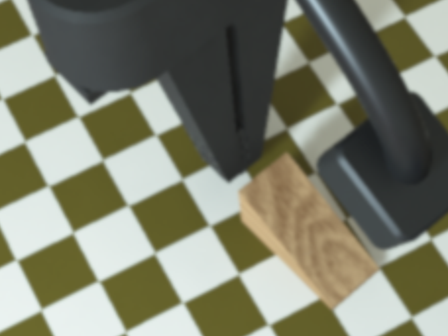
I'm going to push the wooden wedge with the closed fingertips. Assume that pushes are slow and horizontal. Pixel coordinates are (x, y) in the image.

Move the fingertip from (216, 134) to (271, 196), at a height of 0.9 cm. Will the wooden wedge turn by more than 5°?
No.
